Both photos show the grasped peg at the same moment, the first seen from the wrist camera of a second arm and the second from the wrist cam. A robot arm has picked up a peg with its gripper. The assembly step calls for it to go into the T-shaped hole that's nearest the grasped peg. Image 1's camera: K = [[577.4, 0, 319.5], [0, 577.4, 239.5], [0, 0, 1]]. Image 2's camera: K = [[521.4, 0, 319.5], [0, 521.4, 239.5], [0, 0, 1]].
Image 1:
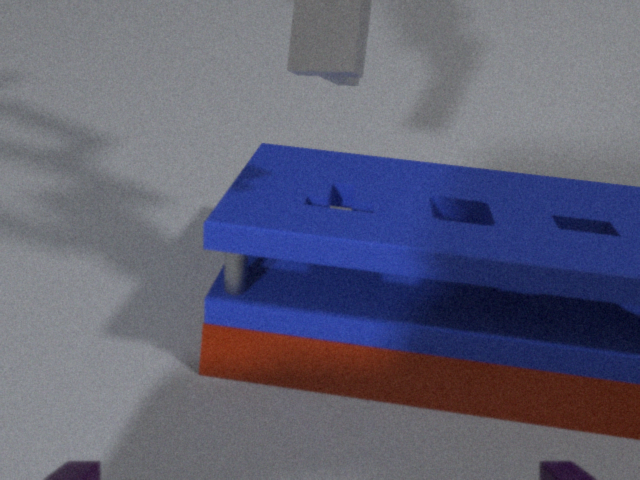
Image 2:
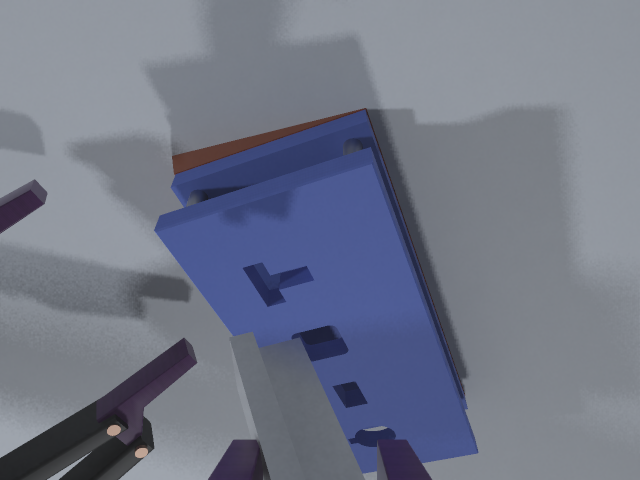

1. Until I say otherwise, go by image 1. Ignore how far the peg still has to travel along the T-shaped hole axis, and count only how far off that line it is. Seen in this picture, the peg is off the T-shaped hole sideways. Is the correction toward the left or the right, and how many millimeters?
Toward the right, 4.0 mm
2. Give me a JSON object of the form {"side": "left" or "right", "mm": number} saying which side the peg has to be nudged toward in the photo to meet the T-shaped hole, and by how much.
{"side": "right", "mm": 4.0}
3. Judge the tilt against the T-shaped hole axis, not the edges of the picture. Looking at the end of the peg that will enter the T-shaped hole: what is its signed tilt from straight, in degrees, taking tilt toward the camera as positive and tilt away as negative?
21°
